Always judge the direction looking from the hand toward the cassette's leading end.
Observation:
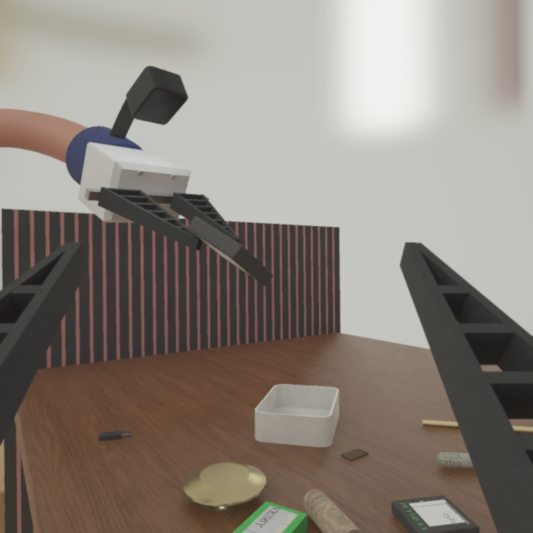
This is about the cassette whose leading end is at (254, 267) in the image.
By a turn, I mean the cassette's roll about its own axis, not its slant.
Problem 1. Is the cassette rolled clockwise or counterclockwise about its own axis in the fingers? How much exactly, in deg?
Counterclockwise, 30.6°
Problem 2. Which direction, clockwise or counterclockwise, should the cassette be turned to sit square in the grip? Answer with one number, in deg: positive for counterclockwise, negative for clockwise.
-30.6
